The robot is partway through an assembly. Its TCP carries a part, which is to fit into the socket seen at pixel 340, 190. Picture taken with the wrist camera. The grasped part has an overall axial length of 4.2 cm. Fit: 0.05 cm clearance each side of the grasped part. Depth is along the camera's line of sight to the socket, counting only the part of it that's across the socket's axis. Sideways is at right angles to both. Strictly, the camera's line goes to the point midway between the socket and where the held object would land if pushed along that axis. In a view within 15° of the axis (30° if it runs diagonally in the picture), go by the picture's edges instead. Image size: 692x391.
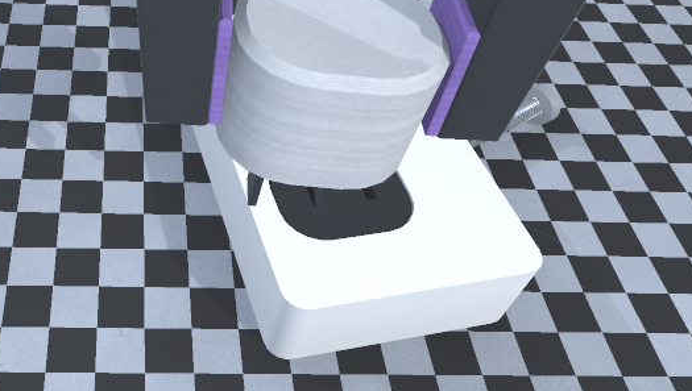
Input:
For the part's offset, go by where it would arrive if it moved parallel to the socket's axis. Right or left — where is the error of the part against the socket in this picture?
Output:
Left
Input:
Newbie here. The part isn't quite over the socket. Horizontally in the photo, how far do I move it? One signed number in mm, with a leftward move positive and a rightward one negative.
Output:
-10.2 mm
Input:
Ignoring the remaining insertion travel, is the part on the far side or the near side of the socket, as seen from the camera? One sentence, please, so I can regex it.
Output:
It is on the near side.
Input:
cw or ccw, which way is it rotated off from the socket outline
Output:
cw
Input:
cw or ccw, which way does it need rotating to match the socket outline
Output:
ccw
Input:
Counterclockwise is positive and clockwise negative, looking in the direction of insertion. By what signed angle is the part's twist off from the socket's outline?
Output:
-15°
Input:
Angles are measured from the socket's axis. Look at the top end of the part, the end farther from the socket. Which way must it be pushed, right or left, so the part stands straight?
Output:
Left
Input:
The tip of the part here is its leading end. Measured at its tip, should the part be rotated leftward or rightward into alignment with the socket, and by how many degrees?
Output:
Rightward, 2°
